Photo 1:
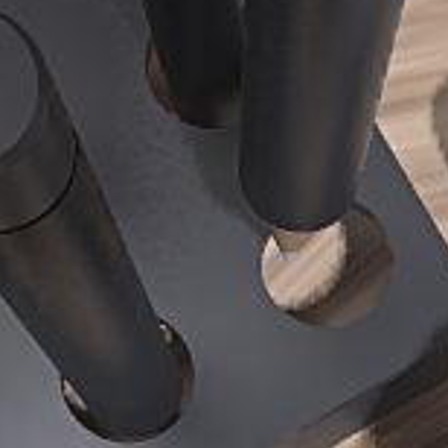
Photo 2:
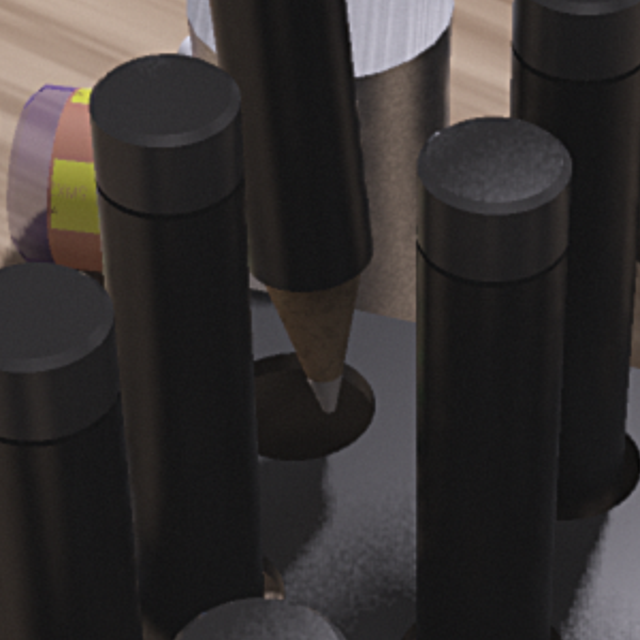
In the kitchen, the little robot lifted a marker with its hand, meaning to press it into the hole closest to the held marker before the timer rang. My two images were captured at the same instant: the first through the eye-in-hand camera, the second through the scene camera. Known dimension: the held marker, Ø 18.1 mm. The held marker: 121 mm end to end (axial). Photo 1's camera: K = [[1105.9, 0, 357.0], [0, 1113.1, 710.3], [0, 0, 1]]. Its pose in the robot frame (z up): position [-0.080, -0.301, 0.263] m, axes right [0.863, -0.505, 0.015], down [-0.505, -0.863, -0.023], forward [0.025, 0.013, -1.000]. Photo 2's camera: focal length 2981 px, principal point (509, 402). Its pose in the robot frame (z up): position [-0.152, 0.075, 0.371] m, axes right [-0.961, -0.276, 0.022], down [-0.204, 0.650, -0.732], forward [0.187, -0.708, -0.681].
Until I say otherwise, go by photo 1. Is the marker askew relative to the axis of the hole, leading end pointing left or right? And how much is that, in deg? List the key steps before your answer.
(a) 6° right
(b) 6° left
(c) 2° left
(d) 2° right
Leading end at (287, 255)
50 mm back along its center line: (311, 84)
If it were straight, that would be at (268, 86)
The difference has a component of 42.9 px right
At about 7.78 px/mm, that's 42.9 / 7.78 = 5.5 mm
Its back end leans asin(5.5 / 50) = 6° that way, so its leading end points left
Final answer: b

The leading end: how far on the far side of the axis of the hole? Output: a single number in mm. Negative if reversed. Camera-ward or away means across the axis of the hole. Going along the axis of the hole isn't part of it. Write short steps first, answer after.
Photo 1: leading end at (287, 255), hole at (327, 261)
Photo 2: leading end at (329, 408), hole at (295, 405)
Let g be the gap along the axis, d the offset away from photo 1's camera, and s the offset to the right in photo 1
s ≈ -6.9 mm
In photo 1 it looks 1.0 mm out along the axis: 0.4 g + 0.92 d + 0.04 s = 1.0
In photo 2 it looks -0.6 mm out along the axis: 0.73 g - 0.47 d + 0.5 s = -0.6
Solving: g = 3.7 mm, d = -0.2 mm
Final answer: -0.2
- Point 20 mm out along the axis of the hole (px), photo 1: (325, 207)
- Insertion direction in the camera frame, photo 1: [-0.01, 0.02, 1.00]
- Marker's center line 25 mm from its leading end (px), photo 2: (311, 270)
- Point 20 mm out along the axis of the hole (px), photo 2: (292, 303)
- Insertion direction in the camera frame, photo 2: [-0.02, 0.73, 0.68]
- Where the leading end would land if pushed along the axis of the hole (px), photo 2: (329, 427)
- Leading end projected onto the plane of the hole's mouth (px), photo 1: (288, 264)
